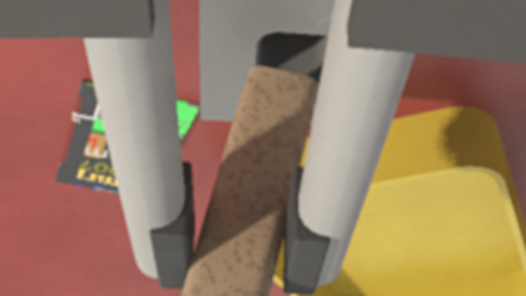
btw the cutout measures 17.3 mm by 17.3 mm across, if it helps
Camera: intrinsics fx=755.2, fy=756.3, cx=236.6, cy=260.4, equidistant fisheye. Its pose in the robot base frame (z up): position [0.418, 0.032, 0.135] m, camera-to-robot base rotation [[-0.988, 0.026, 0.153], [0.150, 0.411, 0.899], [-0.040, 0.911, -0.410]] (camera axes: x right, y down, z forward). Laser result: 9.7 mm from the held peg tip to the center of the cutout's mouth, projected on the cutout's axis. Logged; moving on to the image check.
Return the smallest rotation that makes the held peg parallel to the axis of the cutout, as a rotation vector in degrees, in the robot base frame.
[-2, -11, 0]
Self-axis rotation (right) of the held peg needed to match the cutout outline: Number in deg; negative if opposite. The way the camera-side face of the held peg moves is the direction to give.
+1
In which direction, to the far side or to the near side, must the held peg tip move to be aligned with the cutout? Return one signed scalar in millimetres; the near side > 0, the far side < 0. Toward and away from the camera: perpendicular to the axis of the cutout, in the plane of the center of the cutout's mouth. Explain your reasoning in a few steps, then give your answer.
Tip at x=281, y=91, cutout at x=297, y=60
Gap along the axis ≈ 9.7 mm
Pushed straight in, it lands at x=282, y=57
Its miss has a component of 3.6 px to the near side
Scale that way ≈ 2.8 px/mm
Offset = 3.6 / 2.8 = 1.3 mm
So: -1.3
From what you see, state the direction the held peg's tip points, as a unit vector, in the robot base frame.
[-0.20, 0.04, -0.98]
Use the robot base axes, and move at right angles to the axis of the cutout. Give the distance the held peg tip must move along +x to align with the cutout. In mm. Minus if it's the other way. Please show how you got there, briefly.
Move right ≈ 3.4 mm, along [-1.00, 0.09, 0.00]
Move to the far side ≈ 1.3 mm, along [0.09, 1.00, 0.00]
x: 3.4 × -1.0 + 1.3 × 0.09 = -3.3 mm
So: -3.3
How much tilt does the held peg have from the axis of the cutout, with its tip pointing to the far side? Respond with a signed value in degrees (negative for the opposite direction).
+1
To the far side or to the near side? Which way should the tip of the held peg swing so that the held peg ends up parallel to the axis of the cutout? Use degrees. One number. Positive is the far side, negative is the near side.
-1
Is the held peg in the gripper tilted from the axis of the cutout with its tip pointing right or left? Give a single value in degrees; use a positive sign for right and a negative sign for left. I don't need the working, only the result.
+11
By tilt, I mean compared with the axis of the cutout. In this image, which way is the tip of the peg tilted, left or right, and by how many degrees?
Right, 11 degrees
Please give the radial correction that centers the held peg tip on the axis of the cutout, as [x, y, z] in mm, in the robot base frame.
[-3.3, 1.6, 0.0]
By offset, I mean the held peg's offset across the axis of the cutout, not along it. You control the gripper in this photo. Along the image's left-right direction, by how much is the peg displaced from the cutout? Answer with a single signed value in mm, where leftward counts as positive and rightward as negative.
+3.4 mm
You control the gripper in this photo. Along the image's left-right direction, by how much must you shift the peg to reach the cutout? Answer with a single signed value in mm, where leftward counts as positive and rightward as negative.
-3.4 mm
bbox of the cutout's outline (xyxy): [257, 33, 340, 86]
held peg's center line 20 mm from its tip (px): x=261, y=166
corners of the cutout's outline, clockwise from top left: x=261, y=33, x=340, y=38, x=330, y=86, x=257, y=81
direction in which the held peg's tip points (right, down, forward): [0.24, -0.88, 0.41]
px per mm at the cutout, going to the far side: 2.8
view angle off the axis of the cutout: 51 degrees
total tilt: 11 degrees
